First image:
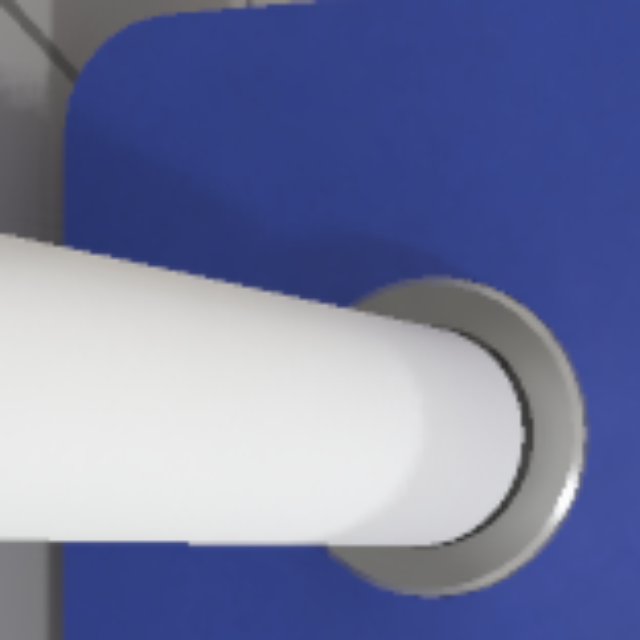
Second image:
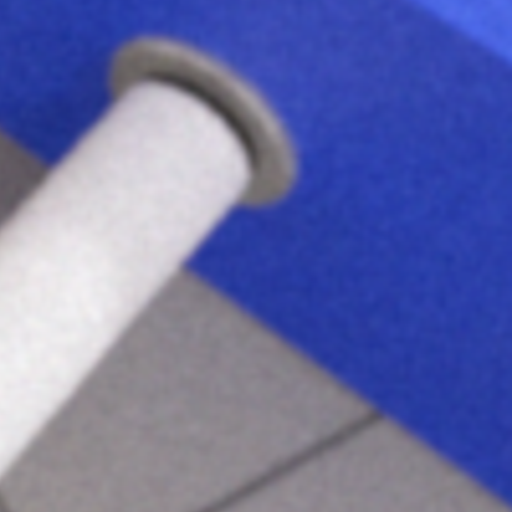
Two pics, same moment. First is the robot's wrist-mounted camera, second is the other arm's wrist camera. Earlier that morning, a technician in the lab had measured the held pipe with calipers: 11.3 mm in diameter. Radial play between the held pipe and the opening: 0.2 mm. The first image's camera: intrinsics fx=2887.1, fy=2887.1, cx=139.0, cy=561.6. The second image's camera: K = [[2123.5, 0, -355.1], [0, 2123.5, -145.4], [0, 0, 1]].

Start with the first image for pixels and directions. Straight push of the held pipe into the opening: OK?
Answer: Yes. It's lined up and straight, so push it straight in.
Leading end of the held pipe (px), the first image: (417, 436)
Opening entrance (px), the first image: (426, 436)
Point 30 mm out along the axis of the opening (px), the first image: (188, 408)
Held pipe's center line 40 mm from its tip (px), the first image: (67, 396)
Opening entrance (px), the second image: (195, 128)
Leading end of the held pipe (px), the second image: (184, 140)
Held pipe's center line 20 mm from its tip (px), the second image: (29, 315)
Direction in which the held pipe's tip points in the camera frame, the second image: [0.68, -0.59, 0.43]
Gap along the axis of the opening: 1.6 mm
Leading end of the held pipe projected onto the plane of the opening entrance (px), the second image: (195, 128)
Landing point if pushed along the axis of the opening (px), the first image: (427, 437)
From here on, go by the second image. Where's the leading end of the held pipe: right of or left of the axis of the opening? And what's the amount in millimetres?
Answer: 0.0 mm
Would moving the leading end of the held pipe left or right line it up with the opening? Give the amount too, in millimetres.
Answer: 0.0 mm
